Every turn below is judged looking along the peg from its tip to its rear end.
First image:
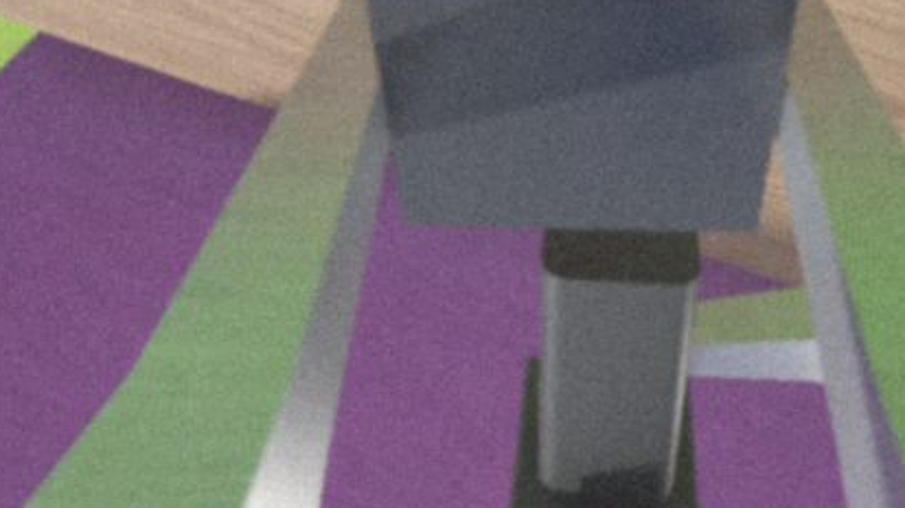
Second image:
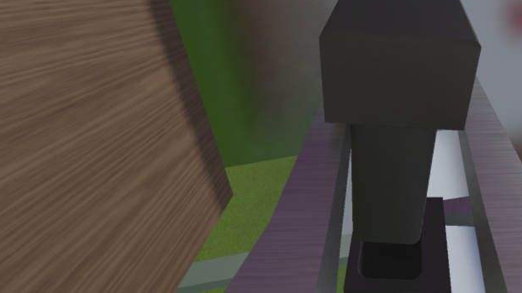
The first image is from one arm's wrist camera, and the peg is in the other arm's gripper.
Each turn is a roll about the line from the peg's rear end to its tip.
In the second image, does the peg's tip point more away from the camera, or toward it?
Away
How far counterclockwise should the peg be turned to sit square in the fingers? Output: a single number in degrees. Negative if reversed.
-1
